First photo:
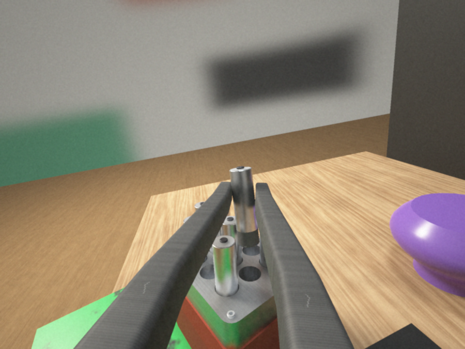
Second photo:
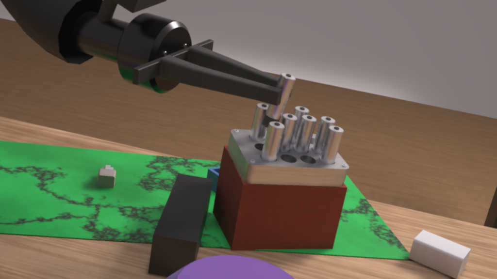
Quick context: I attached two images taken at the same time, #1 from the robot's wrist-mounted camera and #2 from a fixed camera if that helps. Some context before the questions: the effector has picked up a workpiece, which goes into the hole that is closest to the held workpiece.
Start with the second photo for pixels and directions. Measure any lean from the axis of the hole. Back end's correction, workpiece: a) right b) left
b
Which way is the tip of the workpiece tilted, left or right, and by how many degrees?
Left, 7.0 degrees
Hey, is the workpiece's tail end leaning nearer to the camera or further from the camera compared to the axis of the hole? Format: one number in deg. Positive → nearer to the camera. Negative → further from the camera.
-2.2
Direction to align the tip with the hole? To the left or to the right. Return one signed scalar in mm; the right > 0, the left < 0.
-1.2
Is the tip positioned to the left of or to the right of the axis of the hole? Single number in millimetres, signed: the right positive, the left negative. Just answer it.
+1.2
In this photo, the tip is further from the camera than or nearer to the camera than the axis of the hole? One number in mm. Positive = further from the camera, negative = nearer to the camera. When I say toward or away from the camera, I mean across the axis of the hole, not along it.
-0.5
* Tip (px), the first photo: [248, 242]
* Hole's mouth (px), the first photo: [249, 273]
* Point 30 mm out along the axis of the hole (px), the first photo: [248, 234]
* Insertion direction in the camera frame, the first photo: [0.05, 0.96, 0.27]
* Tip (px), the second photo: [269, 125]
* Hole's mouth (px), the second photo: [262, 147]
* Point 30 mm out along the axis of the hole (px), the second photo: [269, 118]
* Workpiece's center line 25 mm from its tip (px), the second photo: [278, 101]
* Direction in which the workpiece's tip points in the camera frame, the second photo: [-0.32, 0.86, 0.39]
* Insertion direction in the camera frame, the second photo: [-0.20, 0.88, 0.43]
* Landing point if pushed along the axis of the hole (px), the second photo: [263, 147]
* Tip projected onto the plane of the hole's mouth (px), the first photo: [249, 272]
